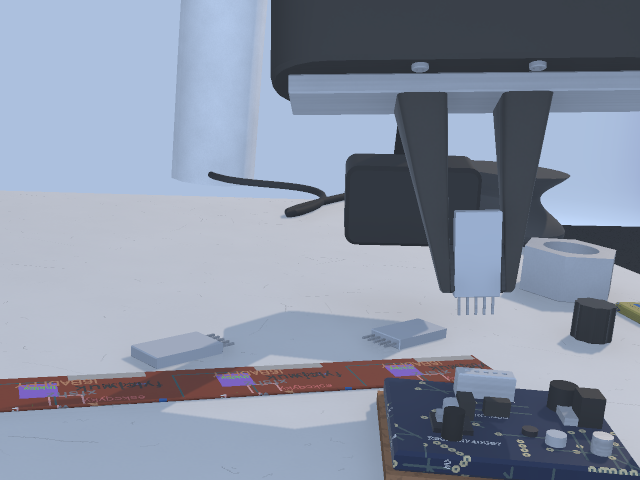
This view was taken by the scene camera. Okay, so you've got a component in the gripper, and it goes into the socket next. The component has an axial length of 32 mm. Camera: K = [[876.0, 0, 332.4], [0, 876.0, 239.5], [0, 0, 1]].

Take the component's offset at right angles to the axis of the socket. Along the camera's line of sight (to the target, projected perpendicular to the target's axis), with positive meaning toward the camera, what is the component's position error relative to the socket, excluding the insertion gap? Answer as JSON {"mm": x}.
{"mm": -24.8}

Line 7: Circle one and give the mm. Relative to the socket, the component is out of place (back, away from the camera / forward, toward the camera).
Back, away from the camera, 24.8 mm

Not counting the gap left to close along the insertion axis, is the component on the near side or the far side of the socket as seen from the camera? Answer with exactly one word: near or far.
far

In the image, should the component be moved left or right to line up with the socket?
Right

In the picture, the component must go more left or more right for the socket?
More right

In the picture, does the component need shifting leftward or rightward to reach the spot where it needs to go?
It needs shifting rightward.

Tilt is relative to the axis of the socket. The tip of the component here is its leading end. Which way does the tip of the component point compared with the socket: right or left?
Right
